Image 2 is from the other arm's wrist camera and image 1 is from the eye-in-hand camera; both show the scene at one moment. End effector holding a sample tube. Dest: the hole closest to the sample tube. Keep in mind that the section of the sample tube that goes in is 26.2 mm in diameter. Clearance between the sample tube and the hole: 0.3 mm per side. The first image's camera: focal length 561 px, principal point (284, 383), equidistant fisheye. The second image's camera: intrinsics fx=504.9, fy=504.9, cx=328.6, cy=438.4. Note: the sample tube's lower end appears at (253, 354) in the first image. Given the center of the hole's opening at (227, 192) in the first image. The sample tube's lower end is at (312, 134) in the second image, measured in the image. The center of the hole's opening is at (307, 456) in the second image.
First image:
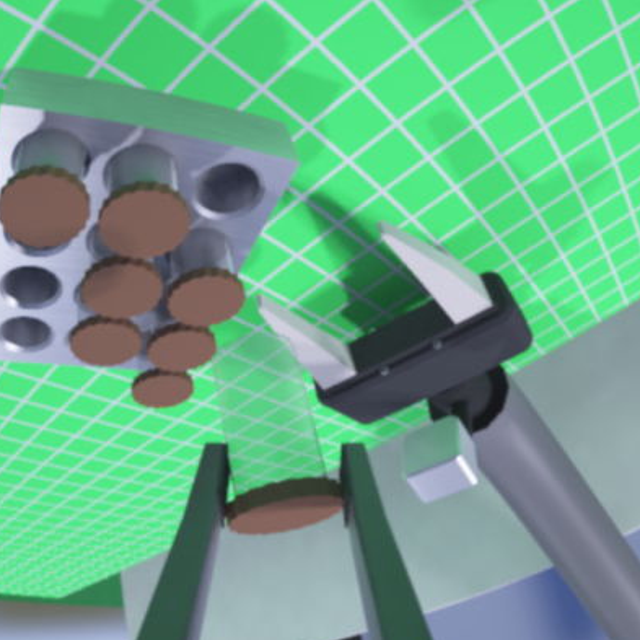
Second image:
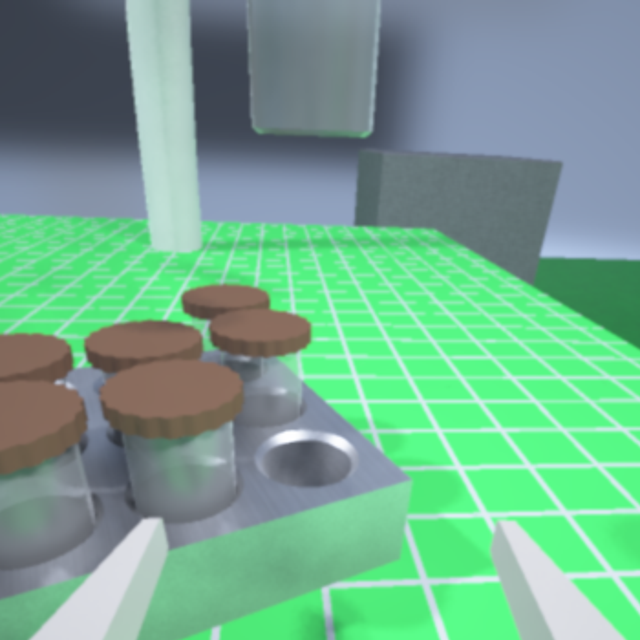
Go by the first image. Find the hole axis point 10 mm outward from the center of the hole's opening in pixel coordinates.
(231, 207)

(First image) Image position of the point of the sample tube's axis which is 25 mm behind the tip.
(268, 426)

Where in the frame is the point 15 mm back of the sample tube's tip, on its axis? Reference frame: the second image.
(313, 49)

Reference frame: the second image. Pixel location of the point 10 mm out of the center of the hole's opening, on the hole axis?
(307, 427)

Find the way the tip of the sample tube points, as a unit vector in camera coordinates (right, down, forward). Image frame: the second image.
[-0.03, 0.85, 0.53]

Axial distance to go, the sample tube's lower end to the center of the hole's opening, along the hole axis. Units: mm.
82 mm

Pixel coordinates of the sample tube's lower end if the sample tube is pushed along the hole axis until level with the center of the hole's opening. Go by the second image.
(304, 449)

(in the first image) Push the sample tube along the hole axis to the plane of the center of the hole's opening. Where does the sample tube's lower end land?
(219, 187)

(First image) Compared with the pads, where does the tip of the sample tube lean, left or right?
left

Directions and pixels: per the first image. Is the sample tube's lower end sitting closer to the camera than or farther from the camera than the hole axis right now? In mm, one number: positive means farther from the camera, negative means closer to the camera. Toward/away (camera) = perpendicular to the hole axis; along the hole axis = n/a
-3

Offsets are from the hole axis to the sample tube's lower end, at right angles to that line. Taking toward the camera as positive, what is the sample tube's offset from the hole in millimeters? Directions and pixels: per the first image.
3 mm
